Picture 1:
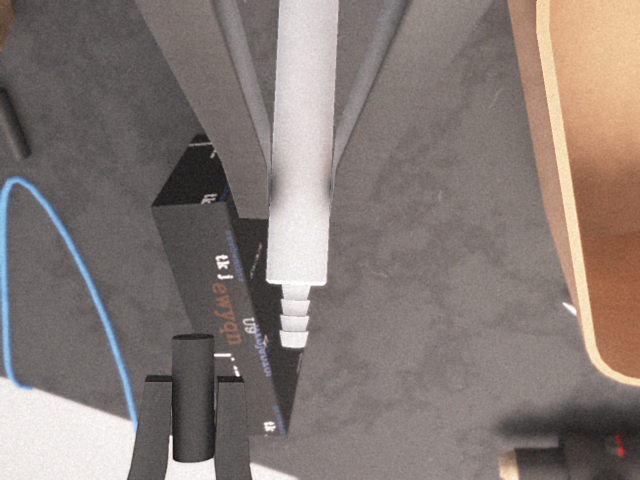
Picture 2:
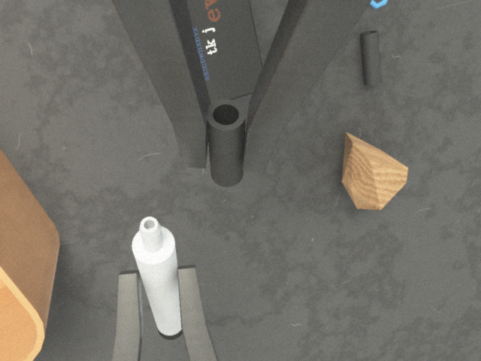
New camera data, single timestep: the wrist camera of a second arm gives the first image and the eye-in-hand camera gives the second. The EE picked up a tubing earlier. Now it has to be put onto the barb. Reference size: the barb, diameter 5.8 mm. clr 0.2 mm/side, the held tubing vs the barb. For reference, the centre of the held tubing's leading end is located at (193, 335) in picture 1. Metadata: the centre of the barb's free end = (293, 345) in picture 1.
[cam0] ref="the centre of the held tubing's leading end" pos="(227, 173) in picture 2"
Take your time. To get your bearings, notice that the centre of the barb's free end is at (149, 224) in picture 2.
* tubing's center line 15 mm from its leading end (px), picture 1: (193, 405)
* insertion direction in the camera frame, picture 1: [0.04, -1.00, 0.04]
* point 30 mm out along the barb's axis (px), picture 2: (135, 162)
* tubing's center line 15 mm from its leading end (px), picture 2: (226, 142)
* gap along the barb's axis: 0.0004 m
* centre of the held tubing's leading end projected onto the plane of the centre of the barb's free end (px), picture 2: (227, 174)
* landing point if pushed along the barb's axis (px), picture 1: (193, 334)

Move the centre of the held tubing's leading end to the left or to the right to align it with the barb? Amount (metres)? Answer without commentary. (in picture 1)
0.0208 m right

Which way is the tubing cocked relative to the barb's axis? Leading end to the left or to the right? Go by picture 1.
left

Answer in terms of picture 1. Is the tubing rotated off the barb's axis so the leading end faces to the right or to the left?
left

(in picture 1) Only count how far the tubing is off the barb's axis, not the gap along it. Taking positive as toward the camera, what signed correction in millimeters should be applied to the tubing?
+15.3 mm

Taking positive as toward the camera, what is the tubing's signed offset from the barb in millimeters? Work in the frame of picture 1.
-15.3 mm

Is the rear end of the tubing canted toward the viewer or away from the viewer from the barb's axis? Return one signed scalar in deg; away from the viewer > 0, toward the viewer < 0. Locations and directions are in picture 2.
1

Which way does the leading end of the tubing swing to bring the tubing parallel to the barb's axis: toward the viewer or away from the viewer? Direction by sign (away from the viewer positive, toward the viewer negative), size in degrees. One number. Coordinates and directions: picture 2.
1
